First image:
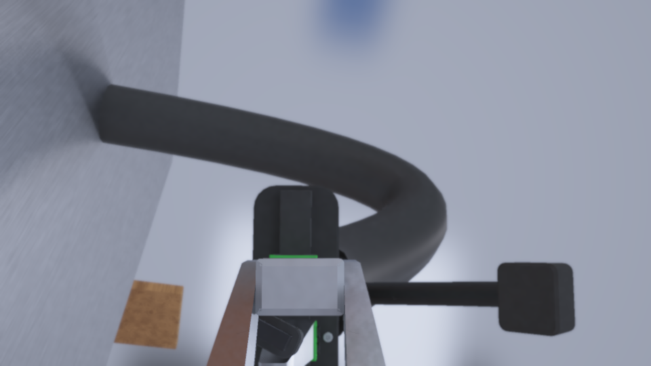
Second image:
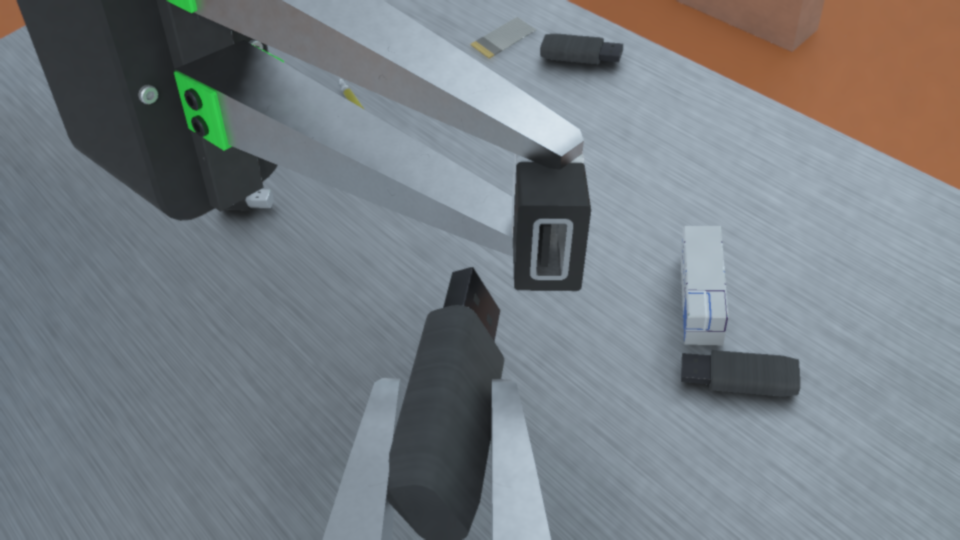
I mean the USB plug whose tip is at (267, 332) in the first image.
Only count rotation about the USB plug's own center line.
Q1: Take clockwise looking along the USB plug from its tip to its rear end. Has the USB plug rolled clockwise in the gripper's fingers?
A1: yes
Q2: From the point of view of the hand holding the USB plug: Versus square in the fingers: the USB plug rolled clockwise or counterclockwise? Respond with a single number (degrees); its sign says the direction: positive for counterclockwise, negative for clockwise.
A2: 26.7
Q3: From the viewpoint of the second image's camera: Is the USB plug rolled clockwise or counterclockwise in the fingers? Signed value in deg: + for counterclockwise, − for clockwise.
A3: 26.7
